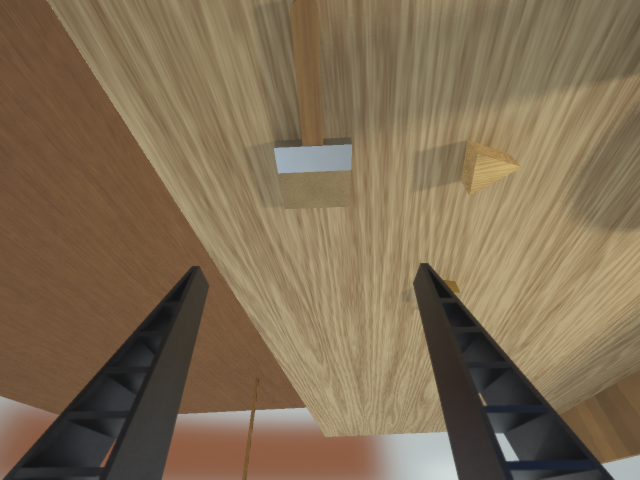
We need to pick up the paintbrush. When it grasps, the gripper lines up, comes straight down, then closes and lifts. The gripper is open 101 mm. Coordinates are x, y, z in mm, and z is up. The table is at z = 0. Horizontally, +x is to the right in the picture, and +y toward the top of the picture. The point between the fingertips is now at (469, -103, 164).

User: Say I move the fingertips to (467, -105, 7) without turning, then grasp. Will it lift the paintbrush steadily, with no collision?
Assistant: Yes.

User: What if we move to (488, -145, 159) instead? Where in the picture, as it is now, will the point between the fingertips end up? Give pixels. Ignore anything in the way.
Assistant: (345, 310)

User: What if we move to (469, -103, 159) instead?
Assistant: (310, 266)

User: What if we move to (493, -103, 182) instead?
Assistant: (366, 306)

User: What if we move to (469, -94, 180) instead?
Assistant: (309, 290)
